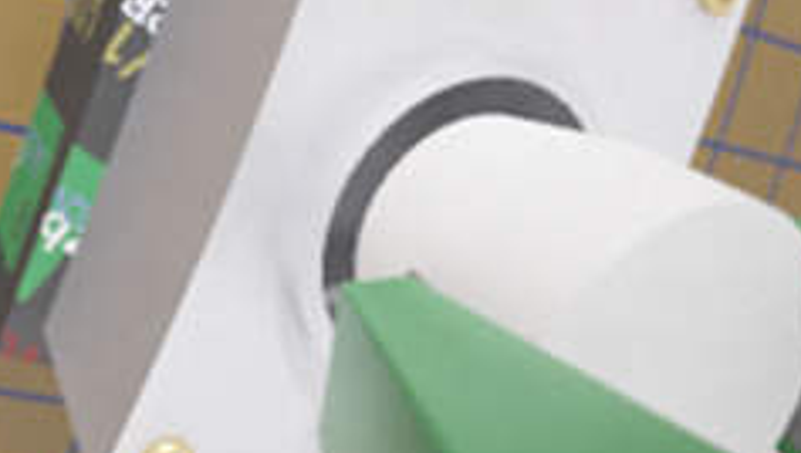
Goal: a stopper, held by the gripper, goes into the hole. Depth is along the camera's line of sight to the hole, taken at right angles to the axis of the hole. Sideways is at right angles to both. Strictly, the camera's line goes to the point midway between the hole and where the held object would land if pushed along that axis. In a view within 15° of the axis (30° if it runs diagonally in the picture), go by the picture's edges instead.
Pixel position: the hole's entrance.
(468, 236)
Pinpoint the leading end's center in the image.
(468, 238)
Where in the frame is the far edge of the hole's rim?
(553, 308)
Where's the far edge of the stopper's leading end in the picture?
(535, 295)
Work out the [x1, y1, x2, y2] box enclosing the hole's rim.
[320, 77, 597, 380]
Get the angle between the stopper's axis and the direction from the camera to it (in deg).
39
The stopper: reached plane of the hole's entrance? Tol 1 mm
yes
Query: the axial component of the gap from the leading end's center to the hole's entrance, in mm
0
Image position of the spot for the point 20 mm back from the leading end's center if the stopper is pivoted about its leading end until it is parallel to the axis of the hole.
(586, 339)
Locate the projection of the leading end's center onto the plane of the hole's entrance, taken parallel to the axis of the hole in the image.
(467, 237)
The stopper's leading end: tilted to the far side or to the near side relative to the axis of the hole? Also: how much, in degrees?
0°
